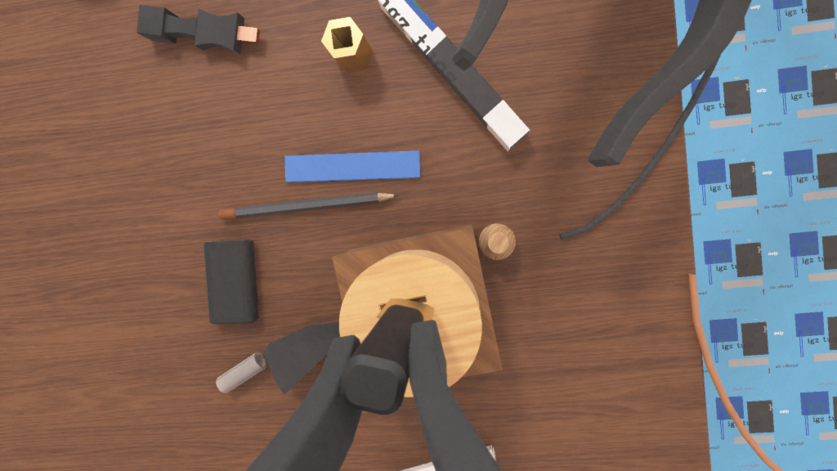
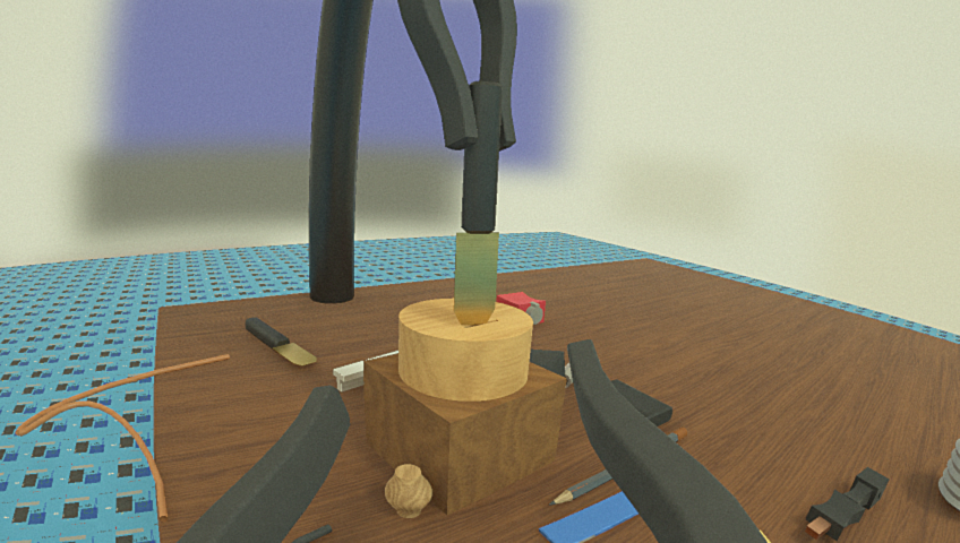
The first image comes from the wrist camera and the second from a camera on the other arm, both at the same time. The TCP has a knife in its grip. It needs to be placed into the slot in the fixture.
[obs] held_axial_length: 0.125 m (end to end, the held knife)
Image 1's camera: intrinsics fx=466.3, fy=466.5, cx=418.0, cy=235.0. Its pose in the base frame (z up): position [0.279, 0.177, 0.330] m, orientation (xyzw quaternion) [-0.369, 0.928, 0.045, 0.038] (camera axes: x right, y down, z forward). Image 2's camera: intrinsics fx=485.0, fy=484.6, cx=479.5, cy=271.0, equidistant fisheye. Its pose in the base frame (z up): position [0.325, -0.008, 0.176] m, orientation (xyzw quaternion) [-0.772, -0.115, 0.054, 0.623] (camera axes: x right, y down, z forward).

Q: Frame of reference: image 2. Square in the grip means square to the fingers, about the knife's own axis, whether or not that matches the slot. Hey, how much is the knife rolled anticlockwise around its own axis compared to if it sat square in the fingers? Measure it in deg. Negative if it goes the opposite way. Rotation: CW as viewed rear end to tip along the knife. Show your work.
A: Across its tip, its midline runs from [461, 325] to [486, 323]
Square in the fingers, that would run from [463, 326] to [483, 321]
So it's rolled about 24° clockwise
So: -24
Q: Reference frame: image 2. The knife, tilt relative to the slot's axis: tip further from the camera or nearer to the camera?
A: Further
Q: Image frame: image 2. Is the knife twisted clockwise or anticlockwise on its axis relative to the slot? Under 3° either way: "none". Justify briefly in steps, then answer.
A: Across its tip, its midline runs from [461, 325] to [486, 323]
Matched to the slot, that would run from [463, 326] to [483, 321]
So it's rolled about 24° clockwise
So: Clockwise
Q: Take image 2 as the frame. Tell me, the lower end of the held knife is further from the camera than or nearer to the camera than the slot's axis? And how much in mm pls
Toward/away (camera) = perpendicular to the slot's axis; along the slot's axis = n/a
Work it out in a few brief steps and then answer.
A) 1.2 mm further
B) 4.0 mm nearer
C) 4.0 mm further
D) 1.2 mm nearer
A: Image 2: tip at [473, 324], slot at [481, 322]
Image 1: tip at [413, 301], slot at [402, 303]
Let g be the gap along the axis, d the offset away from image 2's camera, and s the offset to the right in image 2
s ≈ -4.2 mm
In image 2 it looks -1.0 mm out along the axis: 0.95 g + 0.32 d = -1.0
In image 1 it looks -4.1 mm out along the axis: 0.24 g + 0.97 d + 0.07 s = -4.1
Solving: g = 0.3 mm, d = -4.0 mm
So: B
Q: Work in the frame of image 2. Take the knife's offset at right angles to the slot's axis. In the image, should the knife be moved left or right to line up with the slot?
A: Right
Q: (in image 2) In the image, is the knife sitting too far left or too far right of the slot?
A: Left
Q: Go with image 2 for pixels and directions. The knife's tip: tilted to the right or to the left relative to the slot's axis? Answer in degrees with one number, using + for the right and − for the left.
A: +1
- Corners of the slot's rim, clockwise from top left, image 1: [379, 305], [425, 296], [426, 302], [380, 311]
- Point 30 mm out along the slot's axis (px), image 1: [393, 317]
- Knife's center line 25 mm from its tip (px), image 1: [409, 310]
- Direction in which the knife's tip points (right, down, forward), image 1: [0.07, -0.03, 1.00]
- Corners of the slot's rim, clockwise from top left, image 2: [462, 325], [496, 318], [500, 319], [466, 327]
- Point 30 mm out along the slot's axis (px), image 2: [485, 269]
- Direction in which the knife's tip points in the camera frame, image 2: [-0.05, 0.97, 0.26]
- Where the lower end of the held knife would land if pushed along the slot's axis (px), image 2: [473, 324]
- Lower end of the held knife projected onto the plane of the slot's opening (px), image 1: [413, 301]
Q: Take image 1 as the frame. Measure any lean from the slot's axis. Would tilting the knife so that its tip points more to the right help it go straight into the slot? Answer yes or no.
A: yes
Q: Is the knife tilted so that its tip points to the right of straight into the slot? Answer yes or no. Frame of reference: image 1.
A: no
